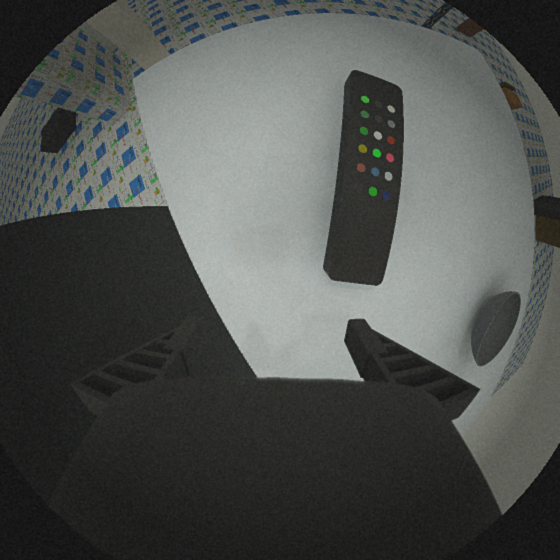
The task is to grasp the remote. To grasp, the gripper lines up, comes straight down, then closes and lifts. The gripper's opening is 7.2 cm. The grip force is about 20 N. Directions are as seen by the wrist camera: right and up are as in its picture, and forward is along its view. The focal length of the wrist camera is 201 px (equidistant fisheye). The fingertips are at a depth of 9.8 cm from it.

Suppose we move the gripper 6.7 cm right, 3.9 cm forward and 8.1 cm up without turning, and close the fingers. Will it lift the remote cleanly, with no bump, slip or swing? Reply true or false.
true

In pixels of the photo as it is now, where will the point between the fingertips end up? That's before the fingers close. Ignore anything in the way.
(365, 207)

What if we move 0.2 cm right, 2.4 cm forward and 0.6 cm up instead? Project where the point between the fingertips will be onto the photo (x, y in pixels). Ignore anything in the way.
(280, 312)

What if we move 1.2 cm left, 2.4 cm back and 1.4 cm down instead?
(245, 377)
